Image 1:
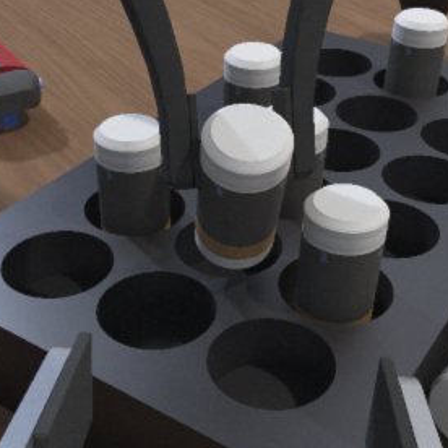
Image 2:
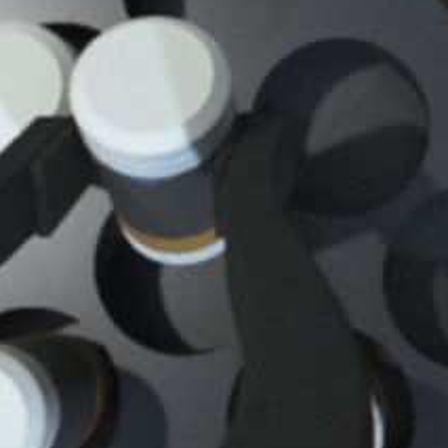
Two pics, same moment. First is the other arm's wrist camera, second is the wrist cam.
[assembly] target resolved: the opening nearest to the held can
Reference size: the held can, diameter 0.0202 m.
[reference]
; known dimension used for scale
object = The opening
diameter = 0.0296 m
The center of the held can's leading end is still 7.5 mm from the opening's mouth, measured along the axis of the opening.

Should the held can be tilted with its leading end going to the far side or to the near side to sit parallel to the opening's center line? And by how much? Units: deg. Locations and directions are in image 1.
20° to the near side
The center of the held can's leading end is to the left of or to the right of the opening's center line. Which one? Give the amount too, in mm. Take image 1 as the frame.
1.3 mm right
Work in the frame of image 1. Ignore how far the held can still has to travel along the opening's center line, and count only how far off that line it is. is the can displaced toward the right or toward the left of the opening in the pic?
toward the right
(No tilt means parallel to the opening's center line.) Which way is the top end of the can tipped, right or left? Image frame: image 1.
It's tipped right.
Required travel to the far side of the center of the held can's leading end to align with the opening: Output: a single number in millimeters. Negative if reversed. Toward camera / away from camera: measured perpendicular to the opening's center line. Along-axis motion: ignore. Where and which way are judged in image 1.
8.3
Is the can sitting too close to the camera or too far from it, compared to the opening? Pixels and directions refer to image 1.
Too close
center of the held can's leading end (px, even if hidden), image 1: (233, 239)
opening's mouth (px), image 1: (228, 244)
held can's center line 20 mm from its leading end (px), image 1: (240, 192)
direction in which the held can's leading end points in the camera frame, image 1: [-0.07, 0.52, 0.85]
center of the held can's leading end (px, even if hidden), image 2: (186, 206)
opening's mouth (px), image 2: (186, 261)
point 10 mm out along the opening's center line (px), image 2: (174, 261)
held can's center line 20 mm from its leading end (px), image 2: (170, 150)
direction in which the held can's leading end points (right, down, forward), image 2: [-0.06, 0.50, 0.87]
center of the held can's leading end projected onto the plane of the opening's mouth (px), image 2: (195, 209)
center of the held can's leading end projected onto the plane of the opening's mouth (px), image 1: (232, 262)
